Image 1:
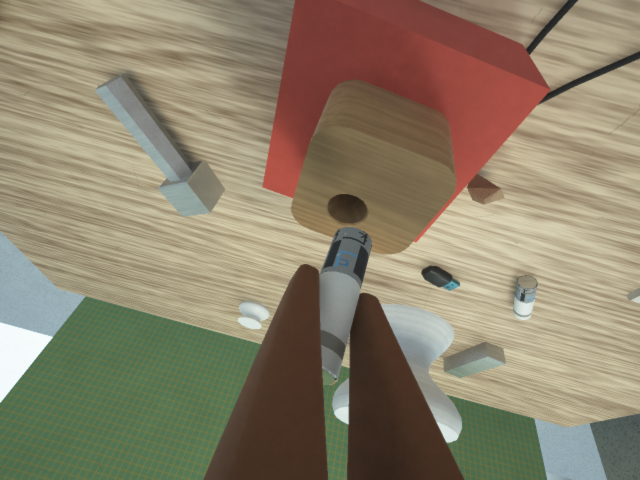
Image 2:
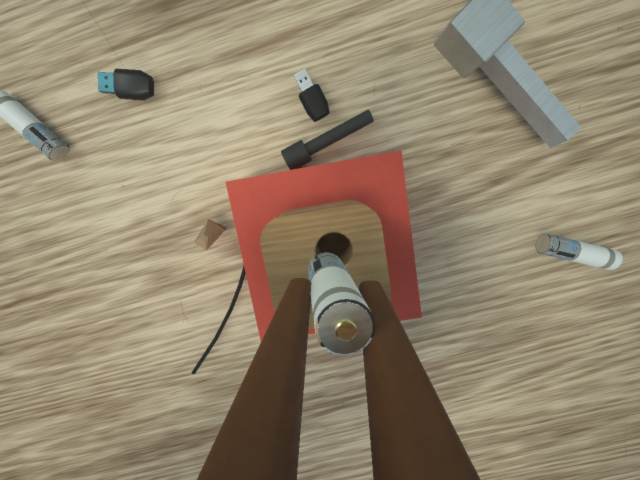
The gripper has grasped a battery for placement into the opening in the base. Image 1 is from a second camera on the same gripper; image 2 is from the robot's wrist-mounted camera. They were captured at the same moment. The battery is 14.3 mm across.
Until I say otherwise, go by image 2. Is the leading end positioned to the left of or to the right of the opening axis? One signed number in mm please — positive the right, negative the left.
-3.5
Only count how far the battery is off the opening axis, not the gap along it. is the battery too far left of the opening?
yes
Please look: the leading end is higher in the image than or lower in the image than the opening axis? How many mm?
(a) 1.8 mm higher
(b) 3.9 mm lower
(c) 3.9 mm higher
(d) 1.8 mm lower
b
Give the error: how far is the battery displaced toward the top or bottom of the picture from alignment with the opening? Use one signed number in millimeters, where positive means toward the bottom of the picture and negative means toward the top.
+3.9 mm
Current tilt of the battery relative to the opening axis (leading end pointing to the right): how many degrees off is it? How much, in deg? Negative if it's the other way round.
-5.6
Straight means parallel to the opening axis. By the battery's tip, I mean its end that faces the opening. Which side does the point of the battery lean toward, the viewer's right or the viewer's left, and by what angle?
The viewer's left, 5.6°
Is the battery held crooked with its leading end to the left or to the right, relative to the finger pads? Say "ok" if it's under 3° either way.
left
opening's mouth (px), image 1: (346, 210)
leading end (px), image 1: (353, 240)
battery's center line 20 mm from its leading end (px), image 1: (339, 283)
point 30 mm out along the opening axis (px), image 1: (333, 269)
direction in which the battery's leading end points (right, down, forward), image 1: [0.29, -0.70, 0.65]
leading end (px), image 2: (325, 270)
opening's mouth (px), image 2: (334, 251)
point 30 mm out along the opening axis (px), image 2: (335, 269)
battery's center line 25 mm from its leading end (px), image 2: (333, 292)
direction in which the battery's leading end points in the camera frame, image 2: [-0.07, -0.18, 0.98]
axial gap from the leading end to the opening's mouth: 17.3 mm
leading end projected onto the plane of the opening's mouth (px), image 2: (326, 259)
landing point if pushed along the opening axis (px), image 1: (358, 208)
